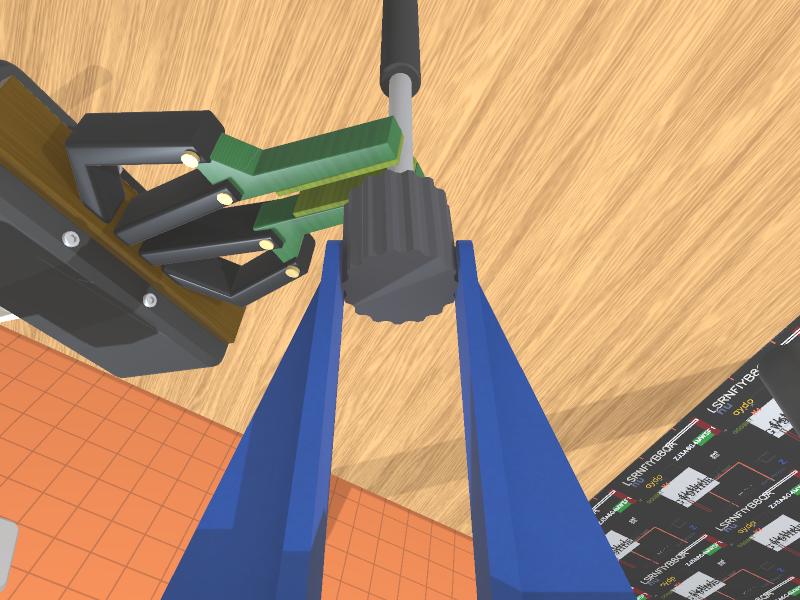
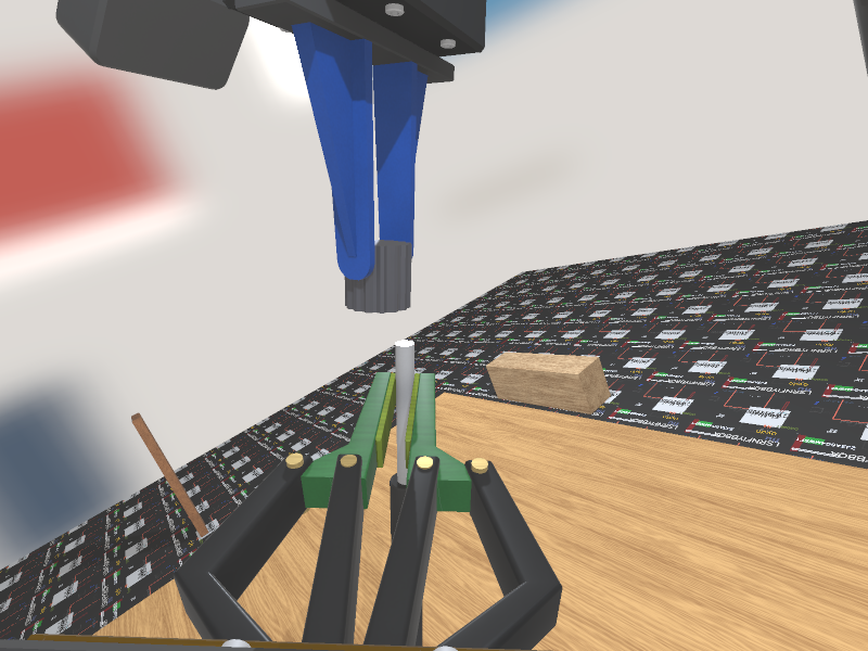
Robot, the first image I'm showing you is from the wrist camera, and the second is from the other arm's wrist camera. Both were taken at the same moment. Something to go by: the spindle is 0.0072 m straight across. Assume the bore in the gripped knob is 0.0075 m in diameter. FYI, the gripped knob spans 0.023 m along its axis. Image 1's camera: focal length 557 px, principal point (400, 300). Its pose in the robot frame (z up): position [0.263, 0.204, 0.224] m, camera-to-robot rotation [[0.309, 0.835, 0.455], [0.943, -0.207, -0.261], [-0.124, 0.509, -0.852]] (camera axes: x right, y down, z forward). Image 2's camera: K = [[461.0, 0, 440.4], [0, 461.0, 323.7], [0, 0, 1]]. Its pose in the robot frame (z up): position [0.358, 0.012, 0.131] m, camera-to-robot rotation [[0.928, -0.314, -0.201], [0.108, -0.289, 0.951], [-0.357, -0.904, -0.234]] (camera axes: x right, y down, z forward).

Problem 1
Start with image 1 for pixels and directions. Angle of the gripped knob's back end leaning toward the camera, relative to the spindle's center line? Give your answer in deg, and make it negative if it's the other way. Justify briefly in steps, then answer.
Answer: If it were straight, the gripped knob would be seen about 42° from end-on
It's seen about 43° from end-on
Its back end leans 43 - 42 = 1° away from the camera, so its leading end points toward the camera
Answer: -1
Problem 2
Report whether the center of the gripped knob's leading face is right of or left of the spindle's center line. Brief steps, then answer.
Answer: Leading end at (396, 211), spindle at (400, 206)
Gap along the axis ≈ 13.3 mm
Pushed straight on, it lands at (396, 173)
Its miss has a component of 3.6 px left
Scale that way ≈ 4.0 px/mm
Offset = 3.6 / 4.0 = 0.9 mm
Answer: Left
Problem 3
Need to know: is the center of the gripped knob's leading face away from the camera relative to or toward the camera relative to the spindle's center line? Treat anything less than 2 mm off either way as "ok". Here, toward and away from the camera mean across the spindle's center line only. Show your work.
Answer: Image 1: leading end at (396, 211), spindle at (400, 206)
Image 2: leading end at (378, 305), spindle at (404, 343)
Let g be the gap along the axis, d the offset away from image 1's camera, and s the offset to the right in image 1
s ≈ -0.9 mm
In image 1 it looks 1.0 mm out along the axis: 0.67 g + 0.74 d = 1.0
In image 2 it looks 14.1 mm out along the axis: 0.94 g - 0.17 d + 0.29 s = 14.1
Solving: g = 13.3 mm, d = -10.7 mm
Answer: Toward
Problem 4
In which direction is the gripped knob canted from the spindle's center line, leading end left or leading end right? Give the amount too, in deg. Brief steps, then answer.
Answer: Leading end at (396, 211)
20 mm back along its center line: (400, 278)
If it were straight, that would be at (396, 277)
The difference has a component of 3.9 px right
At about 4.87 px/mm, that's 3.9 / 4.87 = 0.8 mm
Its back end leans asin(0.8 / 20) = 2° that way, so its leading end points left
Answer: Left, 2°
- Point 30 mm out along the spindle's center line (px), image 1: (400, 297)
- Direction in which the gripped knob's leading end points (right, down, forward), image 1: [-0.04, -0.79, 0.62]
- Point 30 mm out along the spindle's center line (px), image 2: (404, 262)
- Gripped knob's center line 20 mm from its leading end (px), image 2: (378, 251)
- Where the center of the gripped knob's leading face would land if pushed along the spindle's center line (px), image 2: (379, 339)
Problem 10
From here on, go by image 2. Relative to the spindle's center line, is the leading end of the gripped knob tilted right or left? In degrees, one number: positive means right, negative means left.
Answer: -1
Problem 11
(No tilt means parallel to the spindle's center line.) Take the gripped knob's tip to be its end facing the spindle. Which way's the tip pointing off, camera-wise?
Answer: Toward the camera.
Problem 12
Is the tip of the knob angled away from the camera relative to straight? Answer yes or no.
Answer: no
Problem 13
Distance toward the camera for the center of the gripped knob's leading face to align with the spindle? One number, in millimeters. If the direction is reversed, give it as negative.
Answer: 4.9
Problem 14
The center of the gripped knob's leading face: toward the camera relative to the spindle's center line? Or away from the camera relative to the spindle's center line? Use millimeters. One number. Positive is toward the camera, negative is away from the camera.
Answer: -4.9
